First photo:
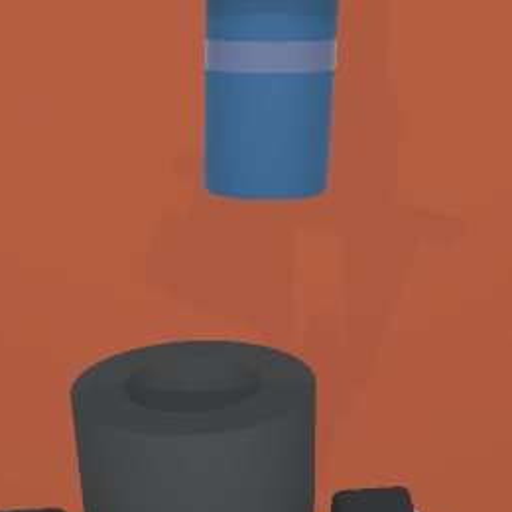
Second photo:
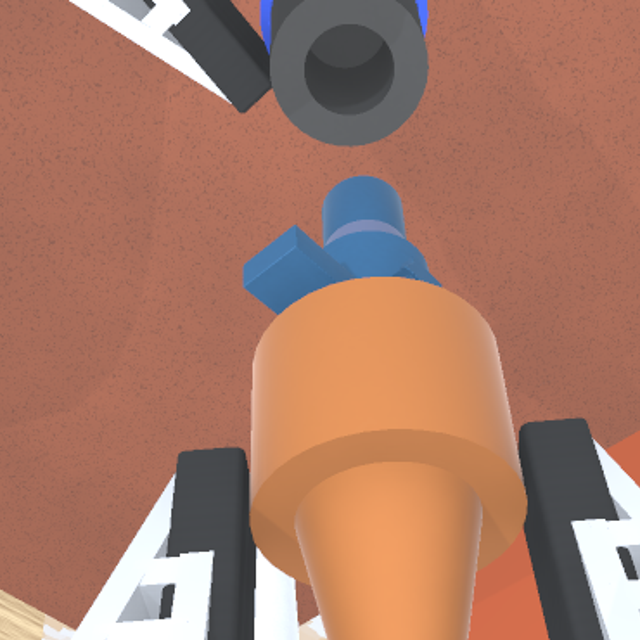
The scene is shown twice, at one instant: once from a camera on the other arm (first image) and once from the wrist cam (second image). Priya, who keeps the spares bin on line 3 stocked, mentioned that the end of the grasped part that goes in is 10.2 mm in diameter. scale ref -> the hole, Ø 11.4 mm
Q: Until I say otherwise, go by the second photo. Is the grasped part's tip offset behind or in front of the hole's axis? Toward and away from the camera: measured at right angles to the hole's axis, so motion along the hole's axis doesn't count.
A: Behind
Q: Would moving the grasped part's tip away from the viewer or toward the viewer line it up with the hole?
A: Toward
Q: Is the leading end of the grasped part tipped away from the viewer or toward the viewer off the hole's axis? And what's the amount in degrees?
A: 5 degrees toward
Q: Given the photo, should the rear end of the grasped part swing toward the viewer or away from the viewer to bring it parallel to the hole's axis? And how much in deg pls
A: 5 degrees toward
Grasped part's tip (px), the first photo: (265, 189)
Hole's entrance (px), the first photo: (192, 383)
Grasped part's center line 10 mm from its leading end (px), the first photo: (270, 56)
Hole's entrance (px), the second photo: (349, 71)
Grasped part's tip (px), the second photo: (361, 209)
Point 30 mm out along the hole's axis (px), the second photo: (362, 196)
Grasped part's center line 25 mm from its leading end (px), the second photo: (373, 346)
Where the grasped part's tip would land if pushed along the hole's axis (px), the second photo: (357, 158)
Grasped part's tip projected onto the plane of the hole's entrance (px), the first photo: (267, 337)
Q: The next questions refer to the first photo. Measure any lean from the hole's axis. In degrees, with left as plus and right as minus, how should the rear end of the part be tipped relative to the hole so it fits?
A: +3°
